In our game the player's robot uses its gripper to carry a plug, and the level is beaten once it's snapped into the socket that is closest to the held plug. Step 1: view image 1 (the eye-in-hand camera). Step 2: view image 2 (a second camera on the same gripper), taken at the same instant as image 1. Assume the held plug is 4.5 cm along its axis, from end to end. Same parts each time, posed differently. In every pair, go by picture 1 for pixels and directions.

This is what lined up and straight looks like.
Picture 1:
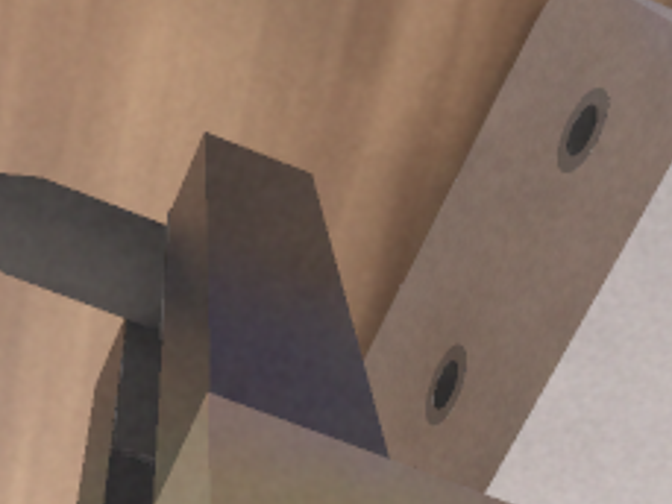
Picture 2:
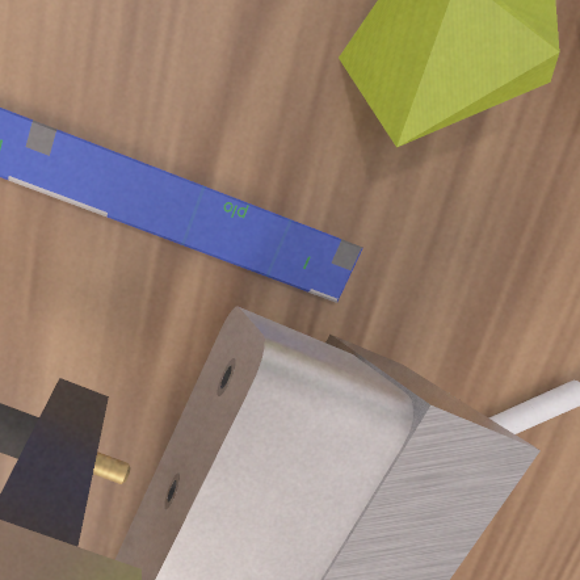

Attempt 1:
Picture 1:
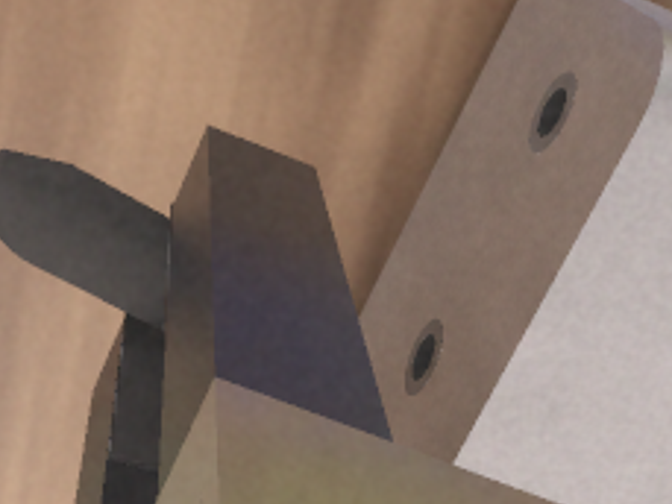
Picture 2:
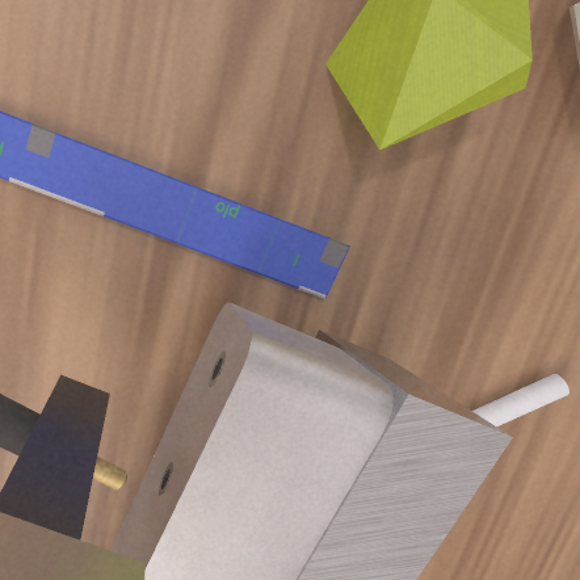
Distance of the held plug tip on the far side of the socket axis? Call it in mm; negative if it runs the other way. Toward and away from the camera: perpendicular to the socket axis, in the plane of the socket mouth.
-1.7
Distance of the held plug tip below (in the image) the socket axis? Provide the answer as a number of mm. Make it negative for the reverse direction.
4.3
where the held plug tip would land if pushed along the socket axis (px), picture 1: (415, 394)
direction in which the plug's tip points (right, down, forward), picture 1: [0.81, 0.46, 0.36]

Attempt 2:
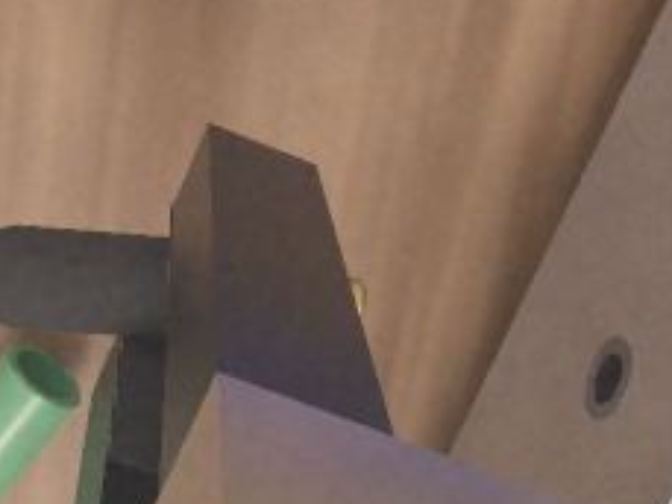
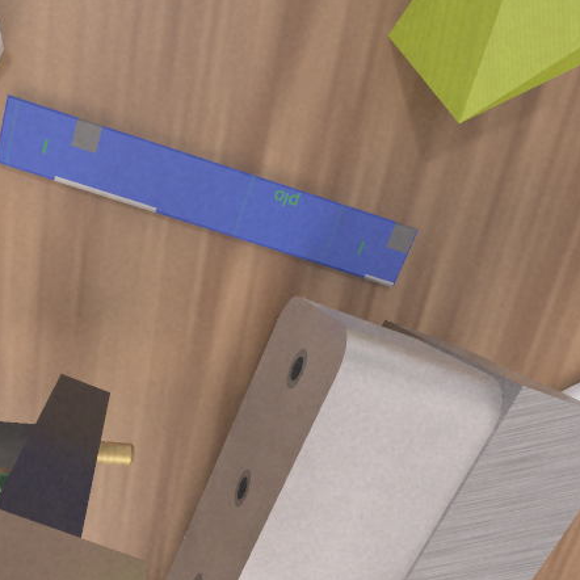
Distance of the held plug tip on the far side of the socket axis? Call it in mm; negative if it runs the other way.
3.7
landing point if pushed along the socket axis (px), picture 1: (592, 377)
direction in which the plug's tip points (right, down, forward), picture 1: [0.99, 0.08, 0.07]

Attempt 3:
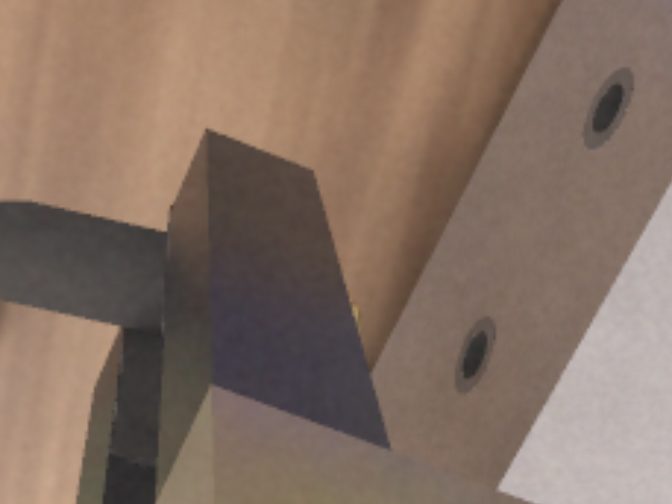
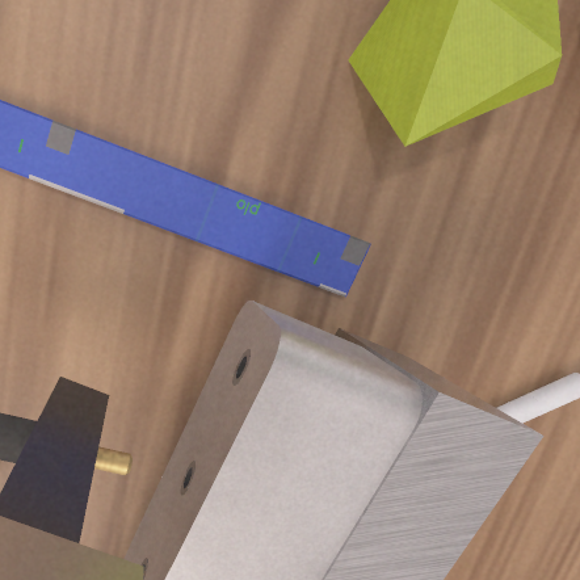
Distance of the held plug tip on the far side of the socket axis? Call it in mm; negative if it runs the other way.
-5.7
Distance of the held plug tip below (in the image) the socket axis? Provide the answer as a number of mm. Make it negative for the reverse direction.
1.7
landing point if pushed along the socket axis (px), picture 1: (487, 376)
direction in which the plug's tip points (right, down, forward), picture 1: [0.97, 0.22, 0.07]

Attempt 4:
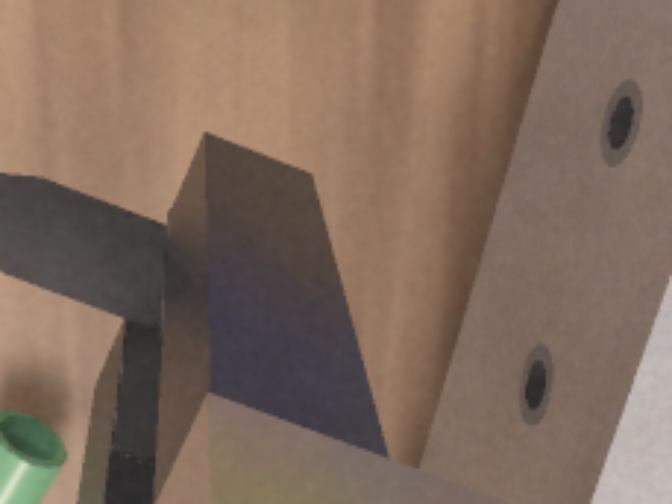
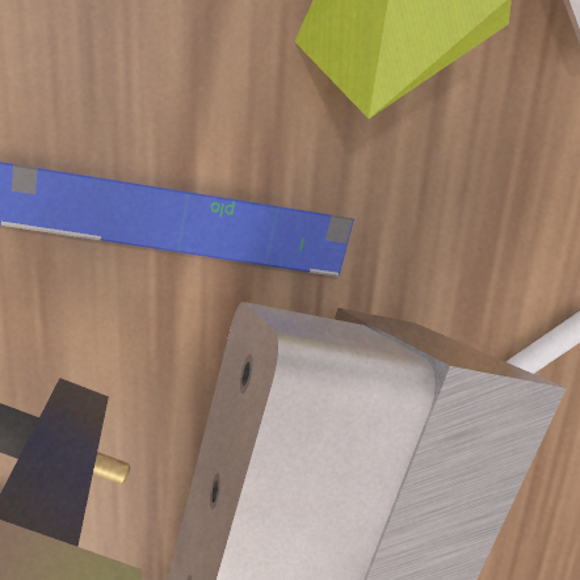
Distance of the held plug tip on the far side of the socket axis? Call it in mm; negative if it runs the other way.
-4.0
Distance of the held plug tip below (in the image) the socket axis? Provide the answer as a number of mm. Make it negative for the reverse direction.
-0.7
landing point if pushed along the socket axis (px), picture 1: (550, 381)
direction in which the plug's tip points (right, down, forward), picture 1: [0.93, 0.36, 0.12]

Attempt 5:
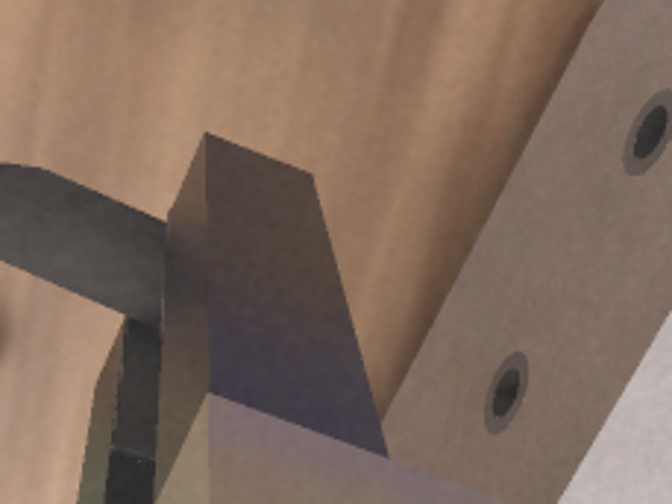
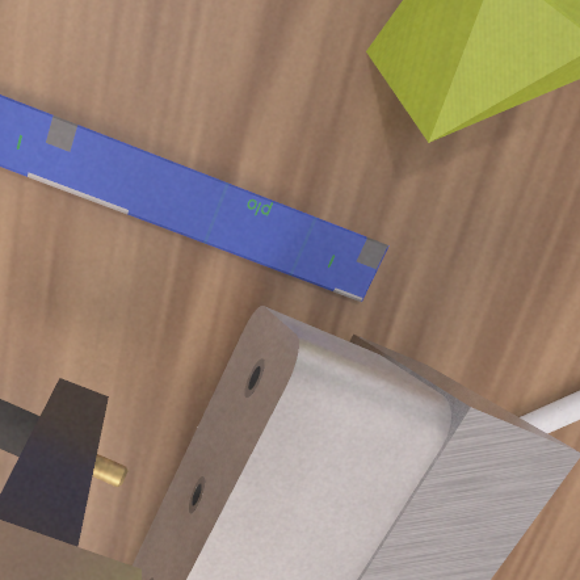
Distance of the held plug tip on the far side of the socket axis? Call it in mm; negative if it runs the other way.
2.1
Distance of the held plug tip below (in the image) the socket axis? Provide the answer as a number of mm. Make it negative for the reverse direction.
2.4
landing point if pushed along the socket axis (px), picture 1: (491, 410)
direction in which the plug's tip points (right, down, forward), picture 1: [0.92, 0.40, 0.00]
